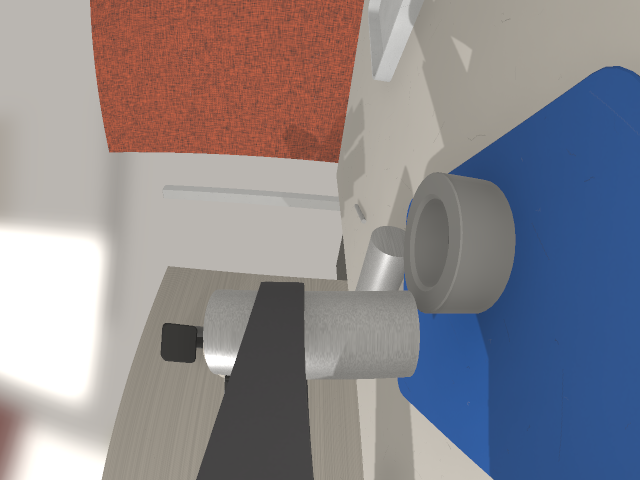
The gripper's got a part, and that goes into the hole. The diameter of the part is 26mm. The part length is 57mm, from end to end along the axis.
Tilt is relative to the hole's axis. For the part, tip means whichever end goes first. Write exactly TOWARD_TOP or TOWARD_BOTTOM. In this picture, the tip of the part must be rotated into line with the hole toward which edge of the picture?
TOWARD_BOTTOM

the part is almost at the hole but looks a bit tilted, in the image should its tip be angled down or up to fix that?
its tip should be angled down.

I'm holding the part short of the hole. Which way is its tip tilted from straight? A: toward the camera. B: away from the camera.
A

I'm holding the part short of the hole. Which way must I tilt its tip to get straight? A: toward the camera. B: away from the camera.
B
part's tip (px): (407, 333)
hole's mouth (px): (426, 242)
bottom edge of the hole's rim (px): (425, 287)
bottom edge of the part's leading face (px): (406, 375)
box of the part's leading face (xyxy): [398, 290, 419, 376]
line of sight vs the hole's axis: 66.6°
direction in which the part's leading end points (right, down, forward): [1.00, 0.00, -0.02]
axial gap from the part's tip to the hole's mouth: 3.6 mm
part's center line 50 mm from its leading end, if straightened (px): (235, 325)
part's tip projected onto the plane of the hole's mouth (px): (418, 333)
